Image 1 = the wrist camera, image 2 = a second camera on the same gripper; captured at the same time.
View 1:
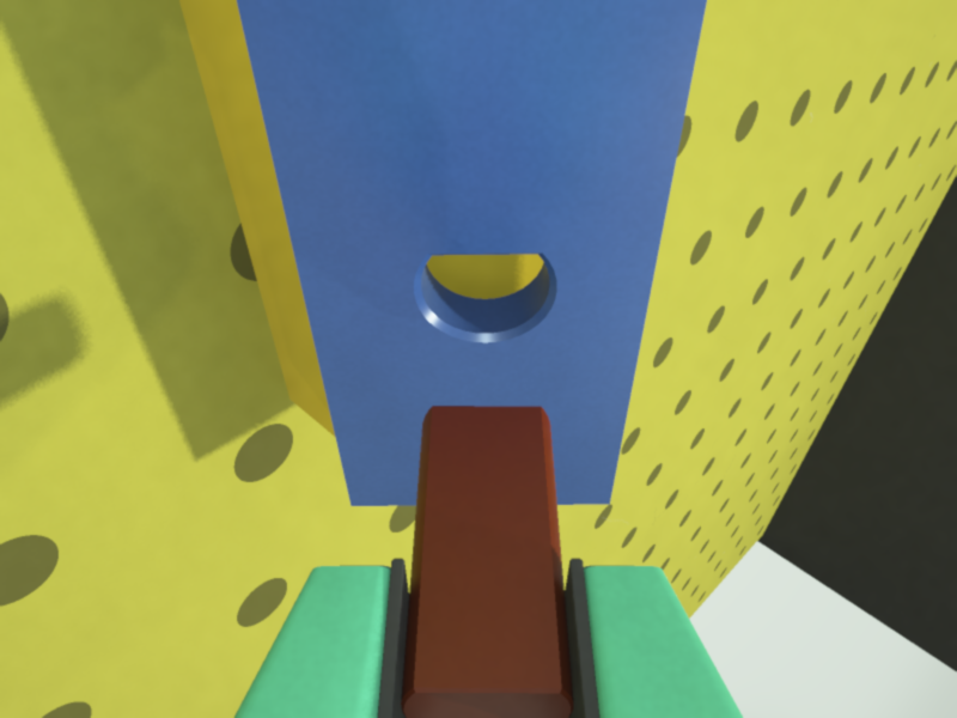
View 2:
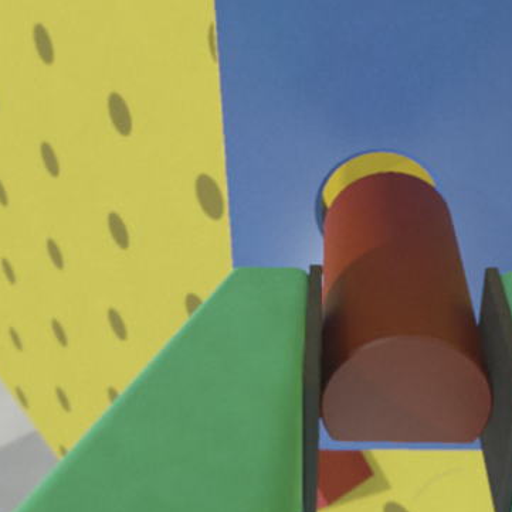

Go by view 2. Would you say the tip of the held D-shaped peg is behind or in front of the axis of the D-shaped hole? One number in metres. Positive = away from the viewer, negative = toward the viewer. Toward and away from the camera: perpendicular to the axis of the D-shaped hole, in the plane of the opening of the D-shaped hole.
-0.006
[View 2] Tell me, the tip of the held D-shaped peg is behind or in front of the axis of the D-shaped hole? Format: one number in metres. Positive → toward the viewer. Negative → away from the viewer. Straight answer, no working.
0.006
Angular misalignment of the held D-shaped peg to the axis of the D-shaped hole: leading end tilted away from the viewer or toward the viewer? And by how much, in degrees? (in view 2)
1 degree toward
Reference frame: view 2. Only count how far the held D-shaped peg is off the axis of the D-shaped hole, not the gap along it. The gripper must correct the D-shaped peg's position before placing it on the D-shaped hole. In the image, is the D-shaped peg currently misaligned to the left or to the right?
To the right
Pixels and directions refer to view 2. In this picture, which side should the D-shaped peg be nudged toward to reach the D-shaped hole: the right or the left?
It should be nudged toward the left.
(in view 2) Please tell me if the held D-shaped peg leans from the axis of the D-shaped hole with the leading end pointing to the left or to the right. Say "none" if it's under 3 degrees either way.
none
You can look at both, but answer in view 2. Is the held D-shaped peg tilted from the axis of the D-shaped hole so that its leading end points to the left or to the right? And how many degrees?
0 degrees
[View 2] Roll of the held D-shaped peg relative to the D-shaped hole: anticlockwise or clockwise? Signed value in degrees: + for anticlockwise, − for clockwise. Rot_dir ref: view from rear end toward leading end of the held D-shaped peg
-1
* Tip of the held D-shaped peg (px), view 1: (486, 429)
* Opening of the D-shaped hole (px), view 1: (485, 290)
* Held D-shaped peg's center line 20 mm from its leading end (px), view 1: (486, 590)
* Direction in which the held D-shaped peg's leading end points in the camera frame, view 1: [0.01, -0.70, 0.72]
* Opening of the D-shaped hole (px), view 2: (380, 210)
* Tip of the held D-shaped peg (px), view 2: (387, 228)
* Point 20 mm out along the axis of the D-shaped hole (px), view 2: (386, 288)
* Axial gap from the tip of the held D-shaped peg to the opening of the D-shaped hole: 0.017 m
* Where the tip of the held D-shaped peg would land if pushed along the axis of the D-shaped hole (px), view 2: (382, 167)
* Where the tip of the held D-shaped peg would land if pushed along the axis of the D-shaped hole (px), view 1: (485, 327)
